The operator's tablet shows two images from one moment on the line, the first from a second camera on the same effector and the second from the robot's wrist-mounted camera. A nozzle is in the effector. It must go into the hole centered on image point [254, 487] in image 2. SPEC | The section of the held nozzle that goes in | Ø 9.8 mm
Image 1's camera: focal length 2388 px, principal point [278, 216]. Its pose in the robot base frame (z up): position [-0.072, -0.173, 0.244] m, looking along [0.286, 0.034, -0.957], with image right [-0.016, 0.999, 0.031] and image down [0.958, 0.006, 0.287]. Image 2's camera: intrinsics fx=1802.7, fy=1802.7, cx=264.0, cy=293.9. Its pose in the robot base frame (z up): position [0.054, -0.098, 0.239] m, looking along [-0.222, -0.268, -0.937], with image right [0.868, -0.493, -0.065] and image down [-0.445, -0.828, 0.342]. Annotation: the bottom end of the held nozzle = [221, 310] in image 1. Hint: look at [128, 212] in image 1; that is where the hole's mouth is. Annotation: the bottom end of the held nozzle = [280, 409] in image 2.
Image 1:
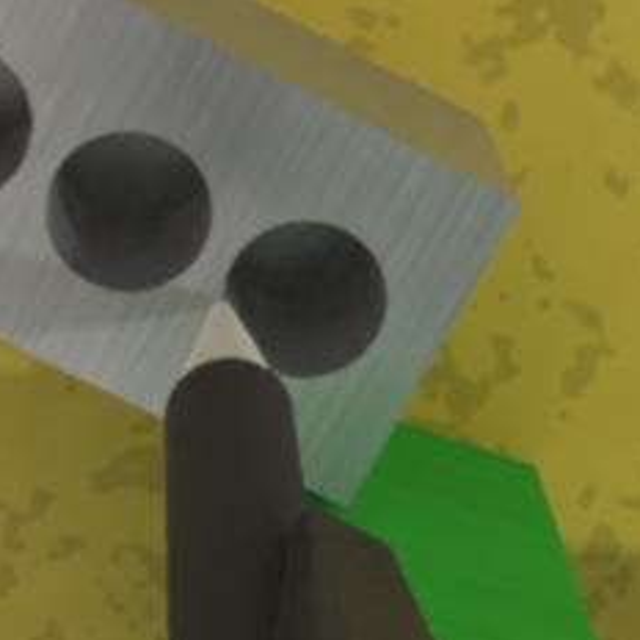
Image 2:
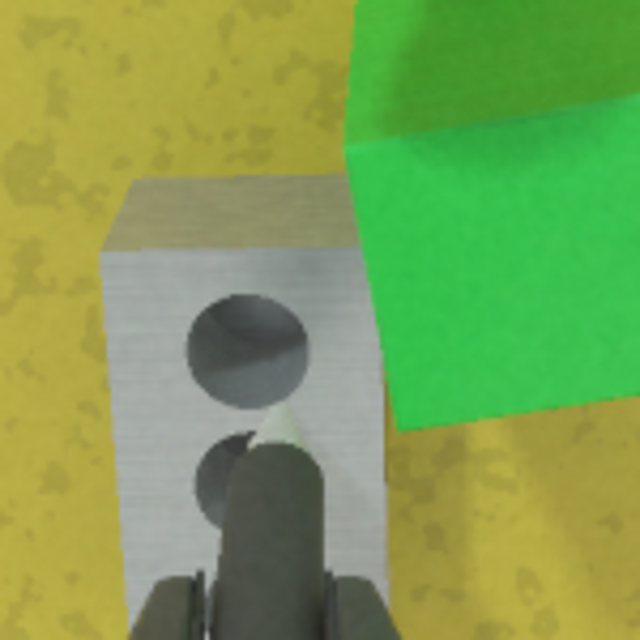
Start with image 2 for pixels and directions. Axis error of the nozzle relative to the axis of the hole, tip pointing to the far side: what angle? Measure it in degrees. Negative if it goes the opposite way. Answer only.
3
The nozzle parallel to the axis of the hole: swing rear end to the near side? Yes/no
no
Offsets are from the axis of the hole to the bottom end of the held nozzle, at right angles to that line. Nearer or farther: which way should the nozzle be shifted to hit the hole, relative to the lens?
Farther
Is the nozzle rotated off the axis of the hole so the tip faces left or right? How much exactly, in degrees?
left, 2°
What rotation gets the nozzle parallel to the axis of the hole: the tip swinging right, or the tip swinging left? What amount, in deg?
right, 2°
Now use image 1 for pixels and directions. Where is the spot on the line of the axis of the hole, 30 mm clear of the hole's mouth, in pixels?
[117, 319]
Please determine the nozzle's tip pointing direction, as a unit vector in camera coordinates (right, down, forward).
[-0.05, -0.34, 0.94]
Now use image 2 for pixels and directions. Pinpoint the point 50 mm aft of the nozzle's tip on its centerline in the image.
[269, 594]
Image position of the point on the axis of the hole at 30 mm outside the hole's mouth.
[235, 605]
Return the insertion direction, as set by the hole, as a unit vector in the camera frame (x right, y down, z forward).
[0.06, -0.34, 0.94]
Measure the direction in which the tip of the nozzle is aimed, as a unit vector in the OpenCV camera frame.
[0.03, -0.30, 0.95]
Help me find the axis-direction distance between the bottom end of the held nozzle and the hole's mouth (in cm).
0.21 cm
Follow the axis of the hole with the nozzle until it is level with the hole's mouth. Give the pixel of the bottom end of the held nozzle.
[281, 402]
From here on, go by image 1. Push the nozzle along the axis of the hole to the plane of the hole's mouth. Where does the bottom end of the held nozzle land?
[220, 303]
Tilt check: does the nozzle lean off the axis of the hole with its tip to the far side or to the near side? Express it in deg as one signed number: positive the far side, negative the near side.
-3
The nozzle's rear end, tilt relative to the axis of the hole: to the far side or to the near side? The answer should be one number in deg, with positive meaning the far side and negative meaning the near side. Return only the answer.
3
